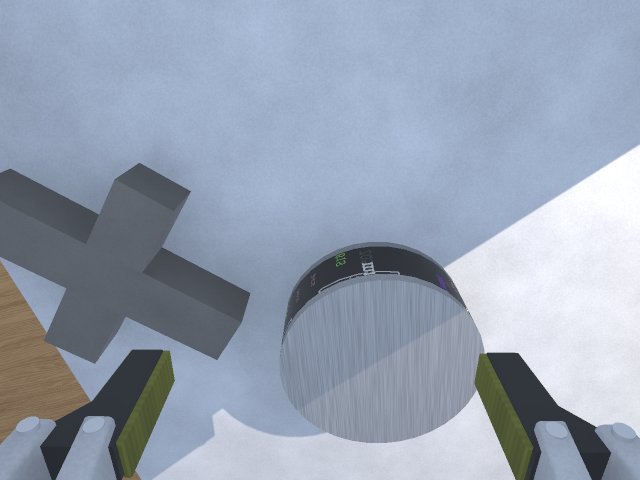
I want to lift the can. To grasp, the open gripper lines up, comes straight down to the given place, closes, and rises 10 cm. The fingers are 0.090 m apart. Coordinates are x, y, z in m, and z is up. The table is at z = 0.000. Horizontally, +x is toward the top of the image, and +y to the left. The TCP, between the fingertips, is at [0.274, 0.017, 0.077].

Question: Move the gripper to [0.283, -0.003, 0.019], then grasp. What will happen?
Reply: A finger catches its edge, and pushes it aside.
